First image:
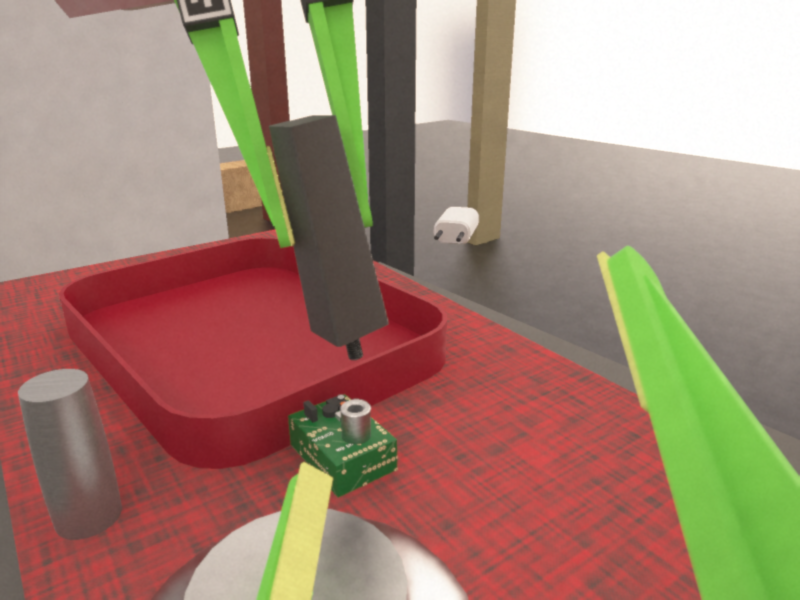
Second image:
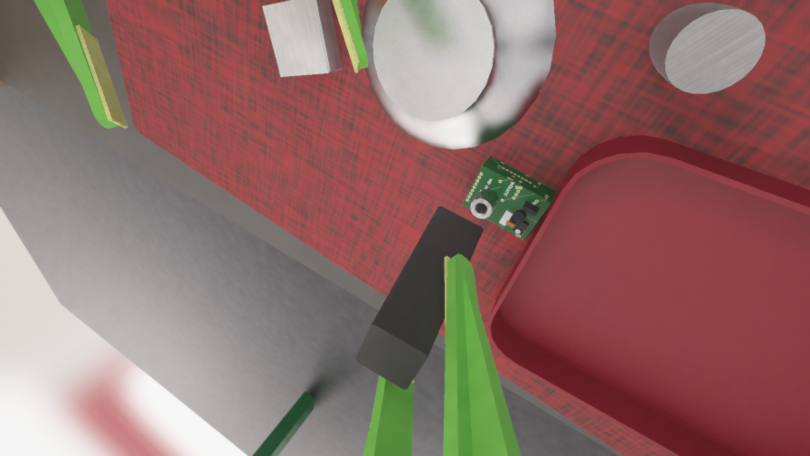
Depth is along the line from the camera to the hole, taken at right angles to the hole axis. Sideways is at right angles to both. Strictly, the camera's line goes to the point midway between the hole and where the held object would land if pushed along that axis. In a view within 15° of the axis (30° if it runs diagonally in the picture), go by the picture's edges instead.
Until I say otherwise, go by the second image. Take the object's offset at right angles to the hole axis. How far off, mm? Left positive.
5.5 mm
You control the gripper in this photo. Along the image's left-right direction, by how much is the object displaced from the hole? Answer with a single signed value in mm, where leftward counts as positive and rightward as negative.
+5.5 mm
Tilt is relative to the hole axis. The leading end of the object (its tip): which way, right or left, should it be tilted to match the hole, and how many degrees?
Right, 5°
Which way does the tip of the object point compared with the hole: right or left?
Left
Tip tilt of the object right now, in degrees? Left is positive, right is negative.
+5°
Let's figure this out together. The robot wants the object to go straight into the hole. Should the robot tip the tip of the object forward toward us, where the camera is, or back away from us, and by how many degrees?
Forward toward us, 8 degrees.
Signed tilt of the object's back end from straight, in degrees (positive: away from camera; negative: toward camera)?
-8°
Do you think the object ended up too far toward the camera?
Yes
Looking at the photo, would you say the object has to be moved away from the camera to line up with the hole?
Yes
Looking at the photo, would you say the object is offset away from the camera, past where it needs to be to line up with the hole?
No
